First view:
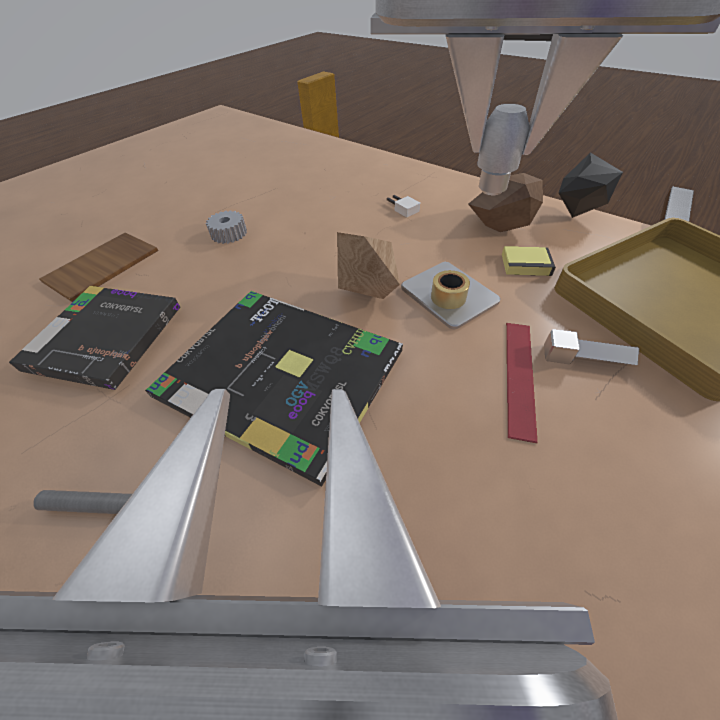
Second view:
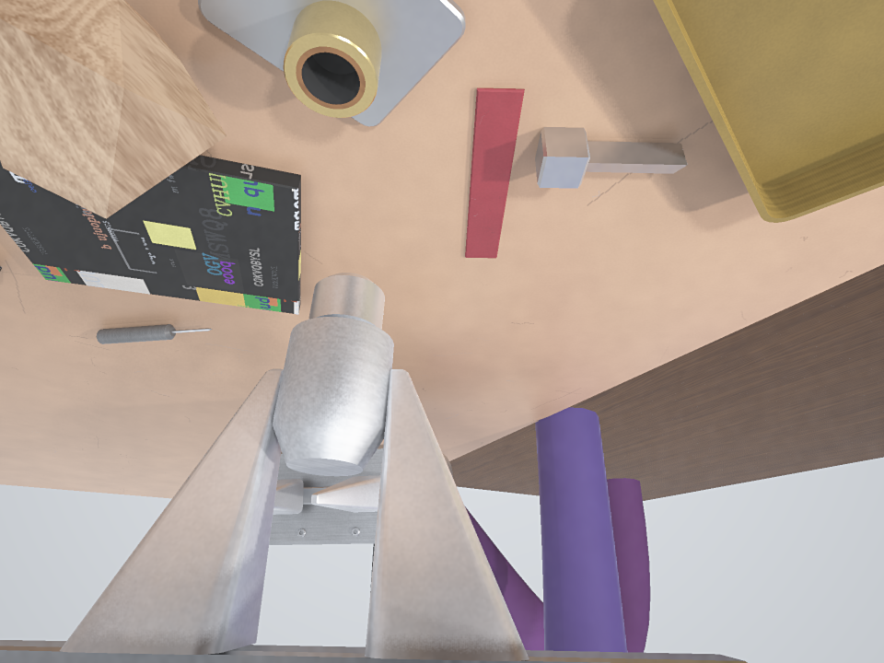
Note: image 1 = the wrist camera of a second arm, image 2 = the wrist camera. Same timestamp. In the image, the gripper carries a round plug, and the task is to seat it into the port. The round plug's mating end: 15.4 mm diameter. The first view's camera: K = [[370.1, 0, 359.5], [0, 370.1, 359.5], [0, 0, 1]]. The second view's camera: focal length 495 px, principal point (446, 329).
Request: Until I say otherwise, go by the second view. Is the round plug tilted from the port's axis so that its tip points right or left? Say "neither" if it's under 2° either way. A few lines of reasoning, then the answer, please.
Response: Tip at (351, 286)
30 mm back along its center line: (332, 416)
If it were straight, that would be at (334, 416)
The difference has a component of 2.0 px left
At about 5.27 px/mm, that's 2.0 / 5.27 = 0.4 mm
Its rear end leans asin(0.4 / 30) = 1° that way, so its tip points right
So: neither

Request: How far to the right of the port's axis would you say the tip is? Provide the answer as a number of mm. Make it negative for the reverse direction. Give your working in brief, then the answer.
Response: Tip at (351, 286), port at (331, 79)
Gap along the axis ≈ 67.2 mm
Pushed straight in, it lands at (376, 88)
Its miss has a component of 46.8 px right
Scale that way ≈ 3.67 px/mm
Offset = 46.8 / 3.67 = 12.8 mm
So: 12.8
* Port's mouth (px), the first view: (451, 281)
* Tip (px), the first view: (491, 190)
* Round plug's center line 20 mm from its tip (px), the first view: (500, 152)
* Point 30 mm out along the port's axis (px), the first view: (458, 244)
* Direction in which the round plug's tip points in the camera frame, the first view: [0.04, 0.65, 0.76]
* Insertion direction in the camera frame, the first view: [0.04, 0.64, 0.77]
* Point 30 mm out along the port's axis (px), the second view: (315, 156)
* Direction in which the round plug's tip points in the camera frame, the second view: [0.03, -0.87, 0.48]
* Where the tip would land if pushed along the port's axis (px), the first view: (469, 285)
